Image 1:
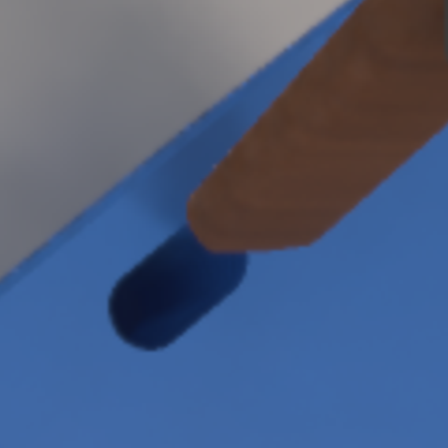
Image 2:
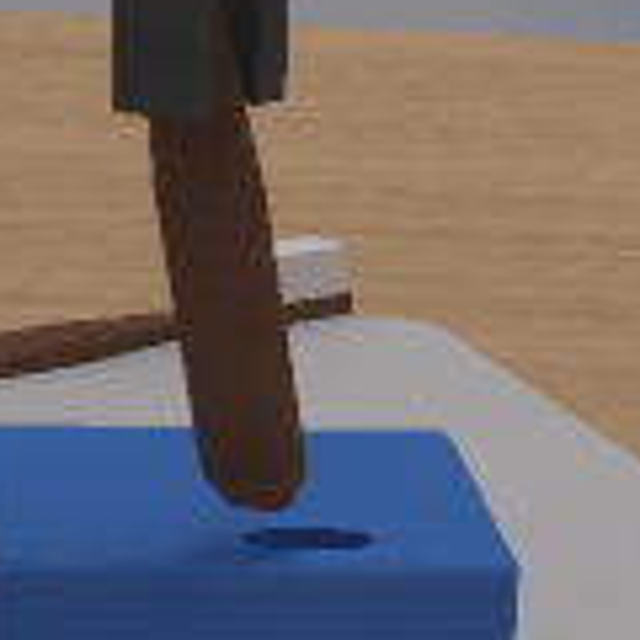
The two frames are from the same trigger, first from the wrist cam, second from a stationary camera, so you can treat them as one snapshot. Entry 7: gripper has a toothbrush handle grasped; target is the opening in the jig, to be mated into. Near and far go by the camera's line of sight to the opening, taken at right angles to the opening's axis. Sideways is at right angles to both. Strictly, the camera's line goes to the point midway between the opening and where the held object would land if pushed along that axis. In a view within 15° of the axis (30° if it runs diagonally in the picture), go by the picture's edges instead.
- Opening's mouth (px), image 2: (308, 538)
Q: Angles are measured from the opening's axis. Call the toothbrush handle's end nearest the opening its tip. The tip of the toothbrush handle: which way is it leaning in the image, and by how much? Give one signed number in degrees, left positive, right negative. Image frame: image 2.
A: -10°
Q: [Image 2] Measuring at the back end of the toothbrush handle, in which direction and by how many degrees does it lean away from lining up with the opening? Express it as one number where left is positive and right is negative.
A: +10°
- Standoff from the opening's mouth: 0.42 cm
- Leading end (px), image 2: (259, 503)
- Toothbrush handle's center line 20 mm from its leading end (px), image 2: (233, 339)
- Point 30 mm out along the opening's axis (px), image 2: (318, 279)
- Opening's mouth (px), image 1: (178, 283)
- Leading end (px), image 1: (238, 233)
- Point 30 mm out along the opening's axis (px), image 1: (302, 221)
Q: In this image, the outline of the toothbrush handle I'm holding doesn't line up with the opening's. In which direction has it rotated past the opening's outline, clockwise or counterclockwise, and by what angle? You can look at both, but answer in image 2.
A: Clockwise, 36°.
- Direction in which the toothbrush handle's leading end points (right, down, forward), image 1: [-0.27, 0.25, 0.93]
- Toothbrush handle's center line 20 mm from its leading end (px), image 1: (338, 133)
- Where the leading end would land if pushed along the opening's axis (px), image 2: (258, 539)
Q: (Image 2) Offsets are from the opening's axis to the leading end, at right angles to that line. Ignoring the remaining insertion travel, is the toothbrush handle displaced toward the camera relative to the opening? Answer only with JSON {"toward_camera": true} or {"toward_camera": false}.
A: {"toward_camera": true}
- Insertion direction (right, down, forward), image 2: [-0.07, 0.93, 0.35]
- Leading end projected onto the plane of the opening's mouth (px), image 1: (223, 242)
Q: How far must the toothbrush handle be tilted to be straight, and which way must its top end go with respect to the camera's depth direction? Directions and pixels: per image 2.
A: 9 degrees, top end away from the camera
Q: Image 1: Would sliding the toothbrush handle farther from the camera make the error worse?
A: Yes
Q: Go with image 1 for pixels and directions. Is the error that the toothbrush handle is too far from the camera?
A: Yes
